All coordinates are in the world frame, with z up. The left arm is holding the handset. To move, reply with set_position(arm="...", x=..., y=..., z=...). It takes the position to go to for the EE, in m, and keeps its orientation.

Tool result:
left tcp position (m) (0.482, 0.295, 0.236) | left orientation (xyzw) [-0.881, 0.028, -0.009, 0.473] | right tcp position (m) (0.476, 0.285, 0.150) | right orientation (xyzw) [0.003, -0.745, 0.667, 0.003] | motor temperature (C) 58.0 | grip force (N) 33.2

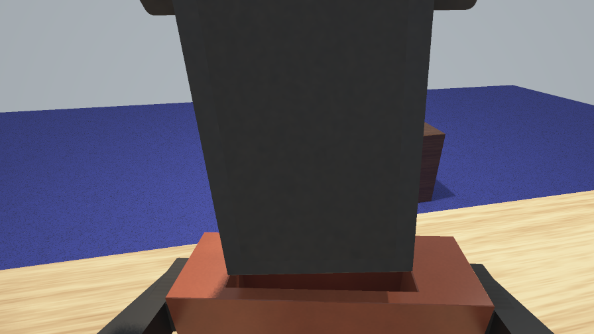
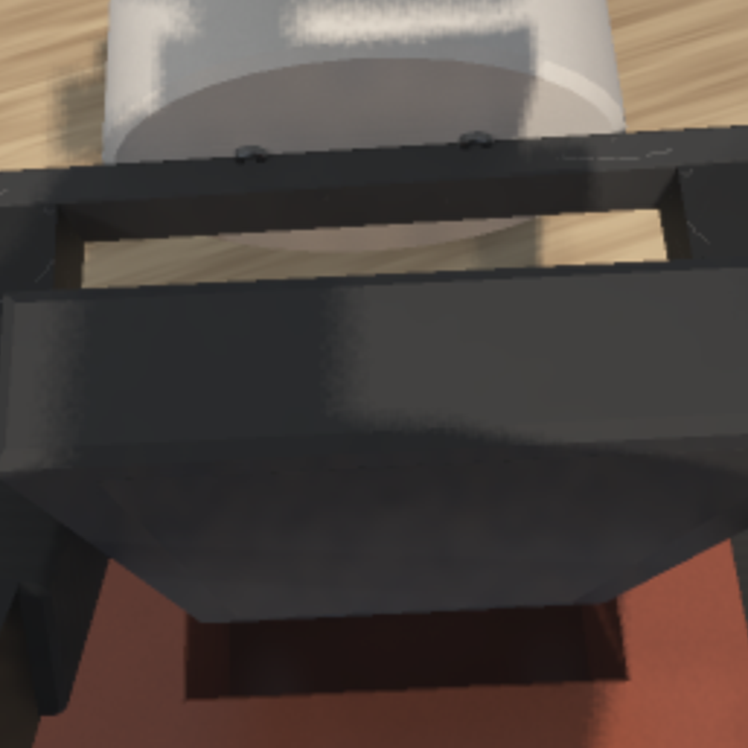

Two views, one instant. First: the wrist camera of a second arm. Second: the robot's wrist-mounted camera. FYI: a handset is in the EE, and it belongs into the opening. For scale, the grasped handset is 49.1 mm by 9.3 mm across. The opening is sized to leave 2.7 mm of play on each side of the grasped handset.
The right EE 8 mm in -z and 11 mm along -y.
set_position(arm="right", x=0.476, y=0.274, z=0.142)
